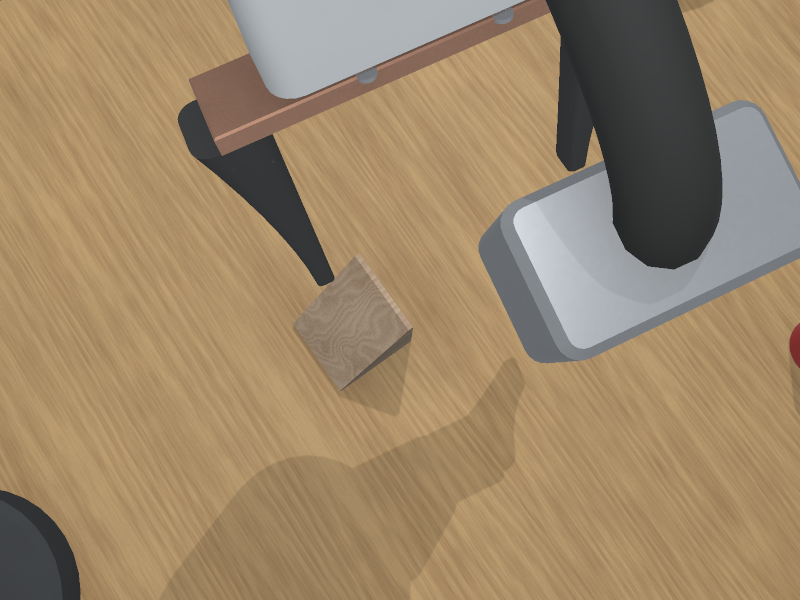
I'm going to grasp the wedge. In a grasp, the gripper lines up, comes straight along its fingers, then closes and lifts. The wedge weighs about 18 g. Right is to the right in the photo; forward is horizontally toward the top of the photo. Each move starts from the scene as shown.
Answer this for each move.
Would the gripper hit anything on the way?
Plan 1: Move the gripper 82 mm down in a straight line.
Yes.
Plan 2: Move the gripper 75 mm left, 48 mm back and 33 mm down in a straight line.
No.
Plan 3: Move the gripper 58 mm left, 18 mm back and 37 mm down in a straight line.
No.
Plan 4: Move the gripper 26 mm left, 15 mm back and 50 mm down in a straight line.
No.
